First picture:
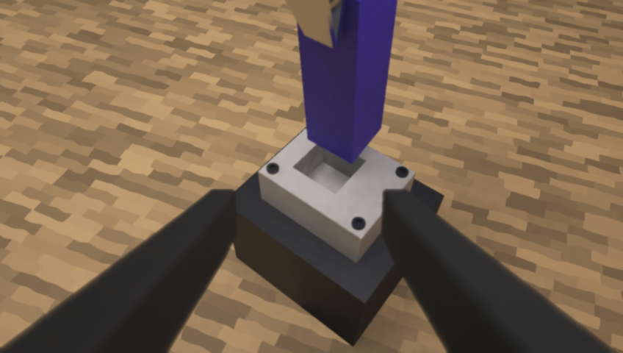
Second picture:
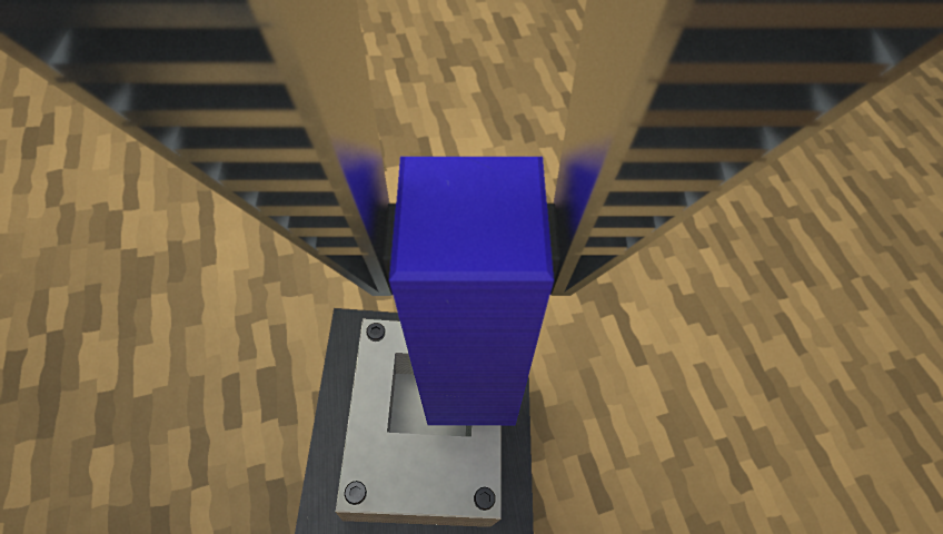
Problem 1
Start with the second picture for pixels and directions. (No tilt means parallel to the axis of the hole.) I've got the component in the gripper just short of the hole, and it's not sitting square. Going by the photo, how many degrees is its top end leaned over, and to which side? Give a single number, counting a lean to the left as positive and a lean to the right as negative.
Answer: 6°

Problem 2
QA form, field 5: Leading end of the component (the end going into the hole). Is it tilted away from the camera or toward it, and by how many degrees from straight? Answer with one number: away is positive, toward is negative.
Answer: 2°

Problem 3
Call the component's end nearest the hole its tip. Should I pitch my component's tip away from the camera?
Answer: No.

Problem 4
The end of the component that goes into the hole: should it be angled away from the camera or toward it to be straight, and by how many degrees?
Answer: Toward the camera, 2°

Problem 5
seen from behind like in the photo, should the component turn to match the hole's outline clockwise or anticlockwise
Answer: clockwise

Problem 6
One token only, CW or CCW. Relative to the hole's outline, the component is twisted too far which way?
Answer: CCW

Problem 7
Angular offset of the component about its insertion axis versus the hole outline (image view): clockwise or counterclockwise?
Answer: counterclockwise

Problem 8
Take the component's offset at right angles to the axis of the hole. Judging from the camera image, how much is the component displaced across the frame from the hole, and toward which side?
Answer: 12.2 mm toward the right
